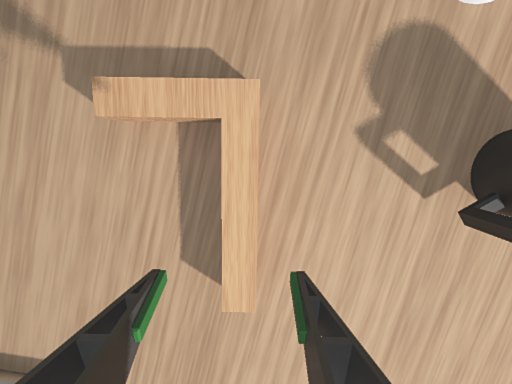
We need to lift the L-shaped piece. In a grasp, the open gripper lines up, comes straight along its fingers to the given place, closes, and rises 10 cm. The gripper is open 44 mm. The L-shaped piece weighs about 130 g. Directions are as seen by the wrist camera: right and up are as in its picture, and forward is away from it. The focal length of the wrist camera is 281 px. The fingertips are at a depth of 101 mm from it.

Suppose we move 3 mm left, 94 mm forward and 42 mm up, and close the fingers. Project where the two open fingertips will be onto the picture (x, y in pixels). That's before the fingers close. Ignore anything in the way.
(205, 174) and (268, 174)

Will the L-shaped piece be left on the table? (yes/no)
no
